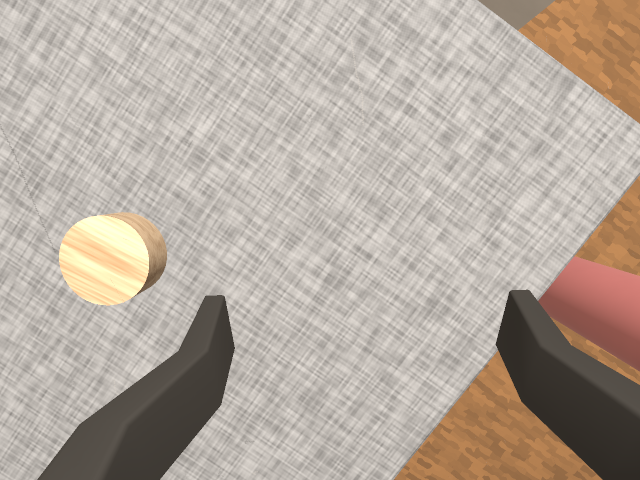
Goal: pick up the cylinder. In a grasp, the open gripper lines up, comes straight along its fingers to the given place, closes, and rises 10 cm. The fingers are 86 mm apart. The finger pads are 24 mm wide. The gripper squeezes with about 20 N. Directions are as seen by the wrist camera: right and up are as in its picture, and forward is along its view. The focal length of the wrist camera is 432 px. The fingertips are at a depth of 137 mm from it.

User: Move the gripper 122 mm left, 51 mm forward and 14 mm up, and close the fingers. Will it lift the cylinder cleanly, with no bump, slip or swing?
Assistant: Yes
